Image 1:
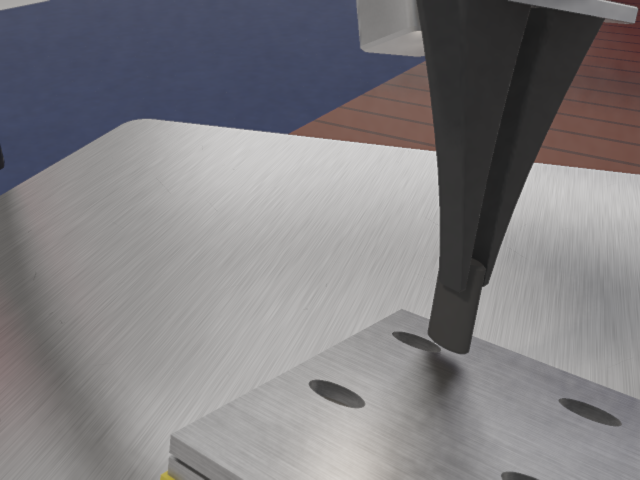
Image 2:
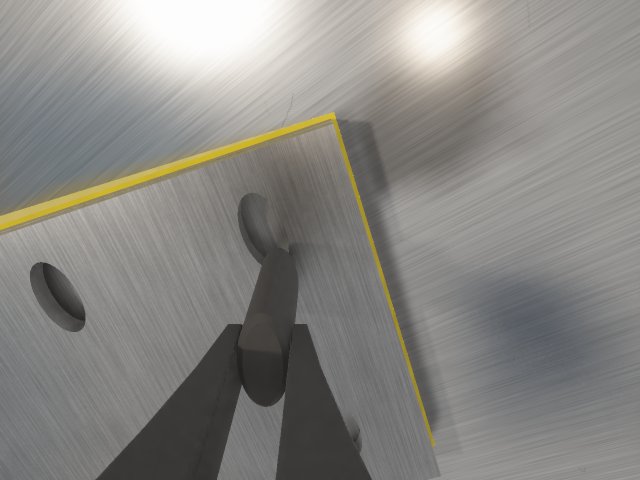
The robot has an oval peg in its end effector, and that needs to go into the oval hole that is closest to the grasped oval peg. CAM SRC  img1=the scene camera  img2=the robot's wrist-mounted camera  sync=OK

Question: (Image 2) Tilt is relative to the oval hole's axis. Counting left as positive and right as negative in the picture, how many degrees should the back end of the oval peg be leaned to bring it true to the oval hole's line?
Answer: -2°
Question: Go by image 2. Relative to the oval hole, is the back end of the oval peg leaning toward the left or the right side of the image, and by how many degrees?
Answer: Toward the left side, 2 degrees
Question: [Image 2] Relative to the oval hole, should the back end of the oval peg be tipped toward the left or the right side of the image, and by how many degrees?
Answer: Toward the right side, 2 degrees
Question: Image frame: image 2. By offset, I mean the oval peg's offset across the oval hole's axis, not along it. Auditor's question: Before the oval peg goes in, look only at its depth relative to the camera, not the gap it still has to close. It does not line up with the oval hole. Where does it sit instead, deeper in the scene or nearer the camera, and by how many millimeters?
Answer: Deeper in the scene, 11 mm
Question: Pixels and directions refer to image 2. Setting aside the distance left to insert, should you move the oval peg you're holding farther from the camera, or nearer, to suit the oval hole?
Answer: Nearer
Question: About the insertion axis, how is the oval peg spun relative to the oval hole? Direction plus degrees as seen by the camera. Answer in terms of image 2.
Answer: CW 18°
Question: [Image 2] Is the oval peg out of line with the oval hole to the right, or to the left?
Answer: right
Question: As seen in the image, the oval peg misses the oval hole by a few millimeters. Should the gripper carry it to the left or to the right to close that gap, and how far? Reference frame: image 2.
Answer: To the left, 6 mm
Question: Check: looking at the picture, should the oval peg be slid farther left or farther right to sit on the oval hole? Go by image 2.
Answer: Farther left
